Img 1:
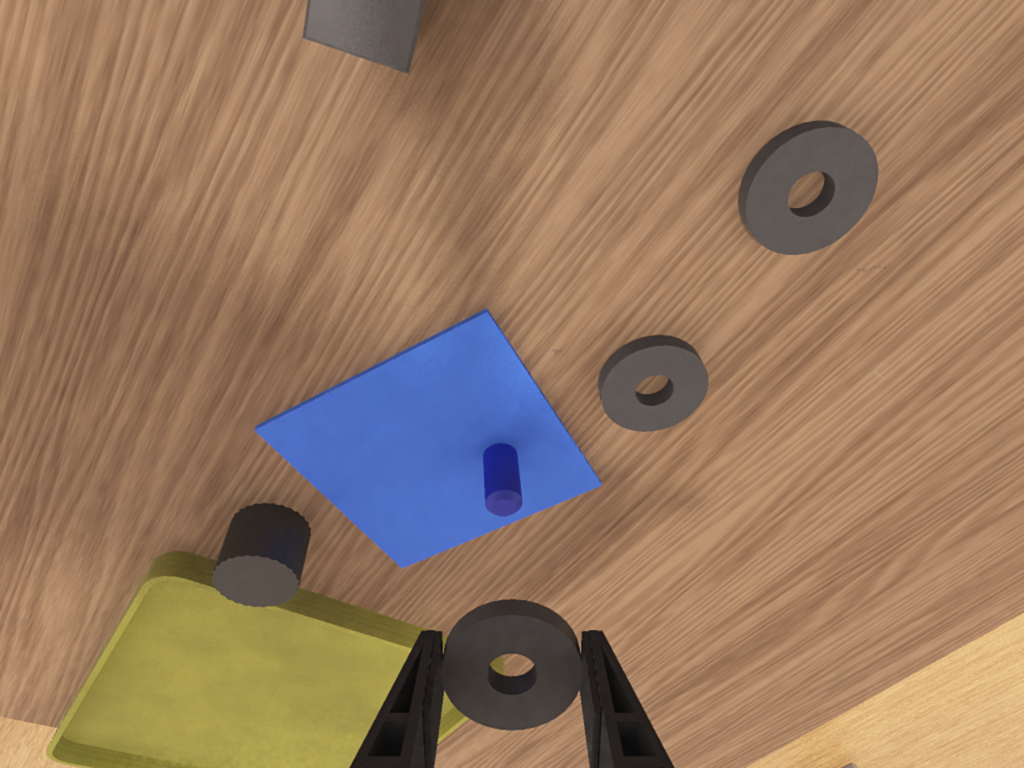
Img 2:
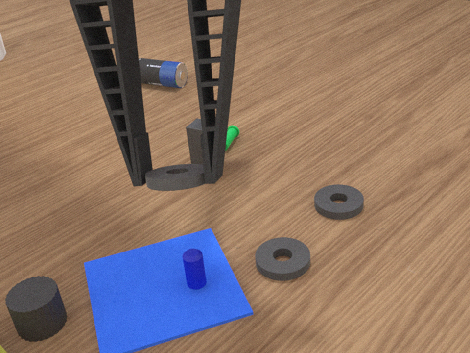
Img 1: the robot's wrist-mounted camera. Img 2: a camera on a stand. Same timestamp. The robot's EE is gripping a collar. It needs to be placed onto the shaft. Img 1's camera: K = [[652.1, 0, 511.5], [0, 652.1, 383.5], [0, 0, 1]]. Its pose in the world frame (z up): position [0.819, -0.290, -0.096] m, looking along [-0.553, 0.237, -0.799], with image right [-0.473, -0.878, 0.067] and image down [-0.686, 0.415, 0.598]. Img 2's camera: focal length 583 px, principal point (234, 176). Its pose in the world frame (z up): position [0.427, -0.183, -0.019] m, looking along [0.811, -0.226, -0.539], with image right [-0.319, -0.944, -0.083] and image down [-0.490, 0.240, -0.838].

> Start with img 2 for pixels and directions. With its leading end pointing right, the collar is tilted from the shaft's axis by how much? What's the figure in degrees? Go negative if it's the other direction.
-3

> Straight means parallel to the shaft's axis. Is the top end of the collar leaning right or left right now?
Right

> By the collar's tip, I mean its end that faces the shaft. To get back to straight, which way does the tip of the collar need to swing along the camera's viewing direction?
Away from the camera

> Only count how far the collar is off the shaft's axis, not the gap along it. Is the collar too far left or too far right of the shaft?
left

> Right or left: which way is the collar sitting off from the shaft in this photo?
left
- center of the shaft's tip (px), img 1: (504, 508)
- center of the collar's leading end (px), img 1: (512, 656)
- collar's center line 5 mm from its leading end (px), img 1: (512, 671)
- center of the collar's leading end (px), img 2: (178, 182)
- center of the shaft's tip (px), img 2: (191, 252)
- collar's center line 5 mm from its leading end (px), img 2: (177, 173)
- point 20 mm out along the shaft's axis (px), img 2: (187, 224)
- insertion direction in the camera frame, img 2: [0.08, 0.84, 0.54]
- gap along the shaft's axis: 48.3 mm
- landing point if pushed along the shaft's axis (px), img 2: (190, 253)
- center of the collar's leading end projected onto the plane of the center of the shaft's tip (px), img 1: (501, 509)
